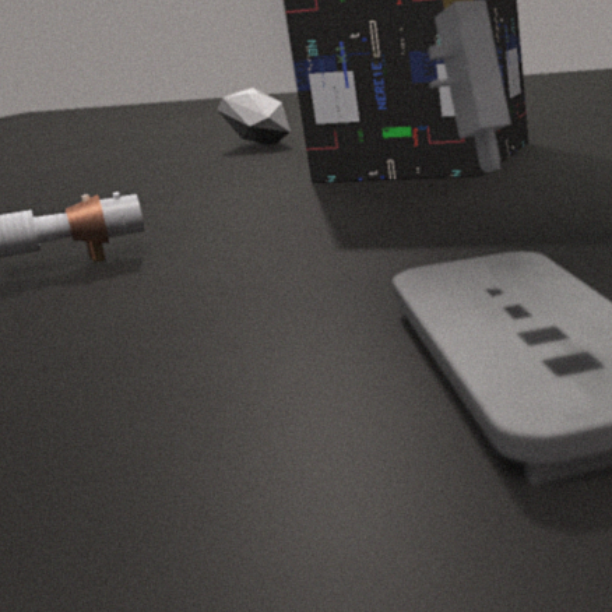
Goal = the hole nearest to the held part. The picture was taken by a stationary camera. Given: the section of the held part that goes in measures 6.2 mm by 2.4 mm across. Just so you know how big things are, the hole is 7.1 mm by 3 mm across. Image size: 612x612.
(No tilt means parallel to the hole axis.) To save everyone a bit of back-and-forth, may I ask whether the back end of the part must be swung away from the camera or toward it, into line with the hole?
Toward
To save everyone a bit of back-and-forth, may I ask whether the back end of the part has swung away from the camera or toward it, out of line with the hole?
Away
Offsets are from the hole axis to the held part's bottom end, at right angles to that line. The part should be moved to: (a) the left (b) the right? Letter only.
a
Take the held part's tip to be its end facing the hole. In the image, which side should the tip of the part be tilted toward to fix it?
Left
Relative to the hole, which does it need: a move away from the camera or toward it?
toward
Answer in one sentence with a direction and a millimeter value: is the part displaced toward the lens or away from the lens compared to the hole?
It is displaced 3.9 mm away from the lens.
